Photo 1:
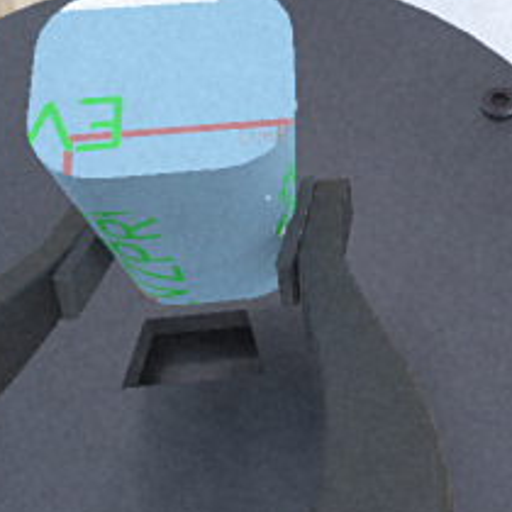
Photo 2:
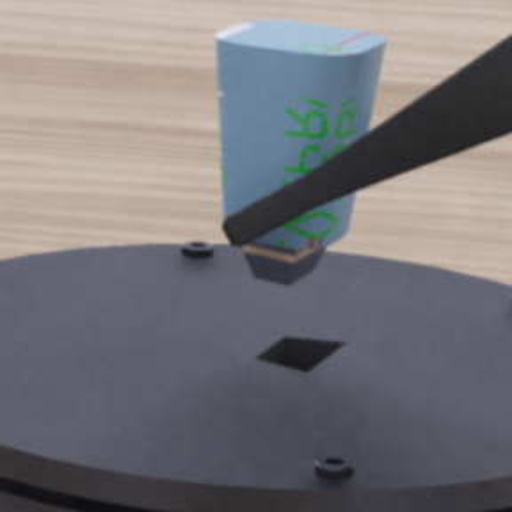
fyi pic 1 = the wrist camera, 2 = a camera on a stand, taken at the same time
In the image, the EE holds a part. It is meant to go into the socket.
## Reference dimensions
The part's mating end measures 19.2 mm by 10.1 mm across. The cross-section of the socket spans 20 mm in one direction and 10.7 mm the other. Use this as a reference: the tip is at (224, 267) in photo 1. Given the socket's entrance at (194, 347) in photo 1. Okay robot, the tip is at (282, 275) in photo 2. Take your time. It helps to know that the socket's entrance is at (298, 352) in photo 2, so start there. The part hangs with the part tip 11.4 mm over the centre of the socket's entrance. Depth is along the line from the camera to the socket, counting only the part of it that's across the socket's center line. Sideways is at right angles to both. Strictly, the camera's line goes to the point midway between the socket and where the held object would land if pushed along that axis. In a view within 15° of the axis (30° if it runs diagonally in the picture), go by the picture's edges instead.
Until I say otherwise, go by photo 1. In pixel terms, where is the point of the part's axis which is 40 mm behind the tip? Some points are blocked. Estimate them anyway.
(167, 86)
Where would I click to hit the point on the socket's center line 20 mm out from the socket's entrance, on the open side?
(161, 278)
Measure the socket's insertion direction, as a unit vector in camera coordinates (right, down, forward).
[-0.01, 0.55, 0.83]
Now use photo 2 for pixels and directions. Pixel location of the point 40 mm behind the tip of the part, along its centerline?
(300, 48)
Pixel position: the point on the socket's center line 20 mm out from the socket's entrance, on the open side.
(305, 240)
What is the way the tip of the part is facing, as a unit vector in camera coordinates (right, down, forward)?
[-0.06, 0.97, 0.25]
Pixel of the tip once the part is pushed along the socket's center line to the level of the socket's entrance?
(278, 337)
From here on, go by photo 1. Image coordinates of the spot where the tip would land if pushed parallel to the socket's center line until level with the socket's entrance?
(239, 306)
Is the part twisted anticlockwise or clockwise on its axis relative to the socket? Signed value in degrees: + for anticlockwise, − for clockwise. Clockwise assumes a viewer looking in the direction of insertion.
+1.2
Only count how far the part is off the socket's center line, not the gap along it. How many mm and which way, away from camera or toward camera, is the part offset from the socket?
3.3 mm away from the camera.
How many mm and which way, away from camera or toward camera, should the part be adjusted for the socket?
3.3 mm toward the camera.
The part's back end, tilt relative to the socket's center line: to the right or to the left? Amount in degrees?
right, 2.0°
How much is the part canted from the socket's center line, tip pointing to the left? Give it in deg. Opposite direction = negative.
+2.0
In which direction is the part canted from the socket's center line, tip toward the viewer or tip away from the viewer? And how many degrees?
away, 1.1°
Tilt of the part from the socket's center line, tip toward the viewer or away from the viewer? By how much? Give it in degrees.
away, 1.1°
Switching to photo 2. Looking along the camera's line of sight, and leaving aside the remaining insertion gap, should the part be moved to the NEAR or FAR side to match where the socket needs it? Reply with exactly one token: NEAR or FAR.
NEAR
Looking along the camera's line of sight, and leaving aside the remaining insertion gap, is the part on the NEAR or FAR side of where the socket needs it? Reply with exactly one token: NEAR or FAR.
FAR
